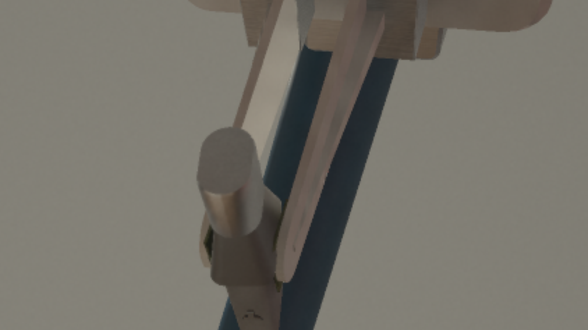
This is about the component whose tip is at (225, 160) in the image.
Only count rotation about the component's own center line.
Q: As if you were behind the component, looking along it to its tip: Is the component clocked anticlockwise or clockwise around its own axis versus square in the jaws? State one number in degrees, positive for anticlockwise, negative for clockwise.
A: -11
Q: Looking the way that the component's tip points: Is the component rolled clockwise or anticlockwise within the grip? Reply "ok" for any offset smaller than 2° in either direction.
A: clockwise
